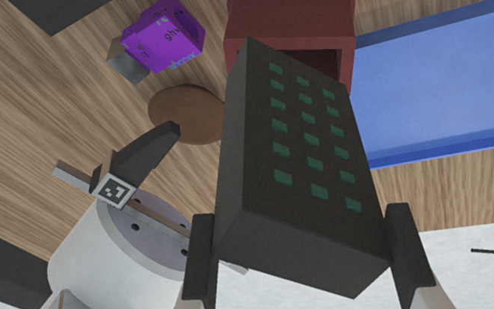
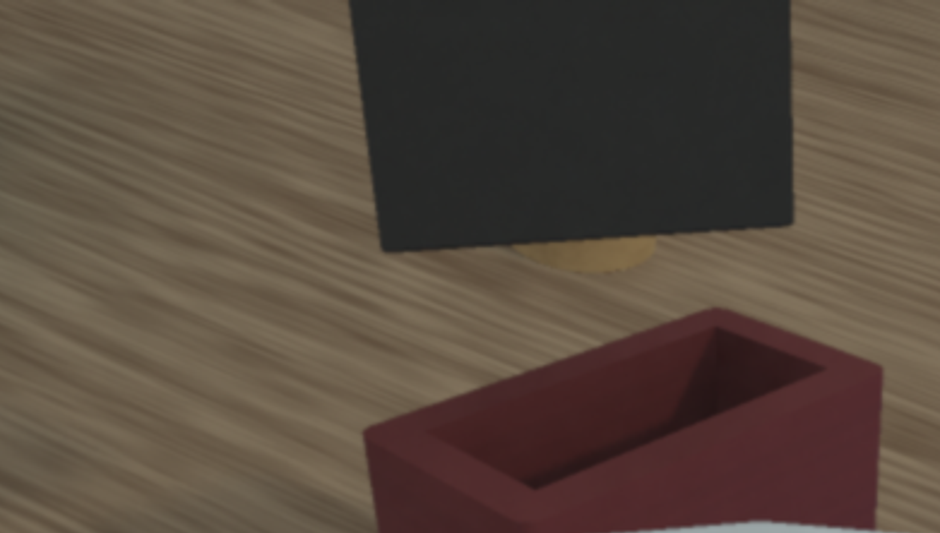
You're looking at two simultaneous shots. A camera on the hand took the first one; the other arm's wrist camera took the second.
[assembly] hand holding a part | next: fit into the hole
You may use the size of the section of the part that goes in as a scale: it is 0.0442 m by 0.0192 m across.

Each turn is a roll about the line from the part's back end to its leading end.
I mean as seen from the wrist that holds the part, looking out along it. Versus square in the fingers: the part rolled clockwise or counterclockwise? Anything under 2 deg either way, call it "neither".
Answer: clockwise

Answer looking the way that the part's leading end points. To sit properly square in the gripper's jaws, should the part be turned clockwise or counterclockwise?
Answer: counterclockwise

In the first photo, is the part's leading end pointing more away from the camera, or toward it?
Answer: away

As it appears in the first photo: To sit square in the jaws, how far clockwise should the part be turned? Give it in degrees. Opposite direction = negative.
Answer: -30
